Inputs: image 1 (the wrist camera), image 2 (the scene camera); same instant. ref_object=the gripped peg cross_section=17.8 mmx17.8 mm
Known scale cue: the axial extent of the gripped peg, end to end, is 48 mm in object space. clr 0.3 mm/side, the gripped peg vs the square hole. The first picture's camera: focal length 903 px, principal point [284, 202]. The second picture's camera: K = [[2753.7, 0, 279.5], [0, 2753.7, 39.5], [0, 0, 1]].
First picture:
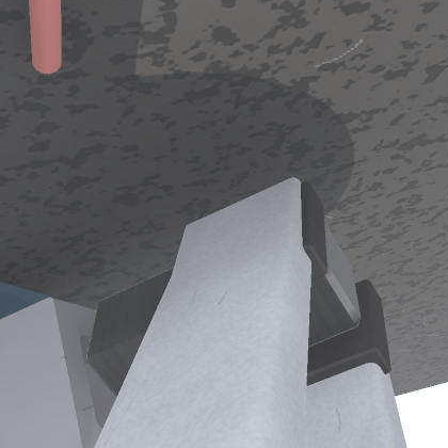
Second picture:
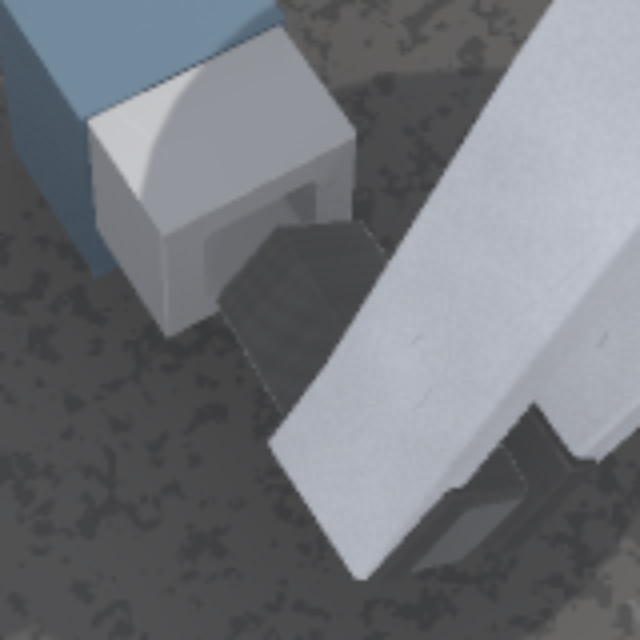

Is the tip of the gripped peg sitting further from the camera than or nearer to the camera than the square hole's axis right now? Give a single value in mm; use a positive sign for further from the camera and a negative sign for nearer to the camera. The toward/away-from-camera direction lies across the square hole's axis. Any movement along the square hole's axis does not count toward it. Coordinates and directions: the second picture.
4.2

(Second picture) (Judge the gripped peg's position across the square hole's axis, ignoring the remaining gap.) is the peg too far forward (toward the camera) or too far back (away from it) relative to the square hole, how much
too far back, 4.2 mm

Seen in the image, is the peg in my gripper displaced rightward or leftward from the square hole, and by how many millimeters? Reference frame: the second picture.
Rightward, 1.6 mm

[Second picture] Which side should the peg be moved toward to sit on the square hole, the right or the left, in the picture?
left
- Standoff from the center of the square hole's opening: 2.5 mm
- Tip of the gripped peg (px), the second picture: [285, 255]
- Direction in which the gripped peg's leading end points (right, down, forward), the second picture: [-0.48, -0.76, 0.45]

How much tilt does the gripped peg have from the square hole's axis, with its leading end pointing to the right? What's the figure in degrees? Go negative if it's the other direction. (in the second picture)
3

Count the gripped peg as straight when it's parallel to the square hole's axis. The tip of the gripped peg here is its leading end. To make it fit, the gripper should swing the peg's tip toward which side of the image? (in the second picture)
Left
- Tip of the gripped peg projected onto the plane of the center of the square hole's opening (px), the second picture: [276, 242]
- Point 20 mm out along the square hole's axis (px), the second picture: [334, 348]
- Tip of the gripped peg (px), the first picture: [113, 360]
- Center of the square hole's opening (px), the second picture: [260, 239]

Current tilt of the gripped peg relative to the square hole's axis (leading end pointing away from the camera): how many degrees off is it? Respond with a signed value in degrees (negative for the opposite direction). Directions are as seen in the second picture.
-1
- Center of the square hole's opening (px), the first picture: [114, 384]
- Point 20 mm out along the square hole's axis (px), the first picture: [202, 347]
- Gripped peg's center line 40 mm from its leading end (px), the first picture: [297, 280]
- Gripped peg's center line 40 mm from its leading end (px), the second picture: [426, 486]
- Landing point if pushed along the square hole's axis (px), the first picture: [103, 365]

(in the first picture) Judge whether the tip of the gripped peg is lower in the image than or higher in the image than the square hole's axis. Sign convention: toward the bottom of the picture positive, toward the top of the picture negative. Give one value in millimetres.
-4.2
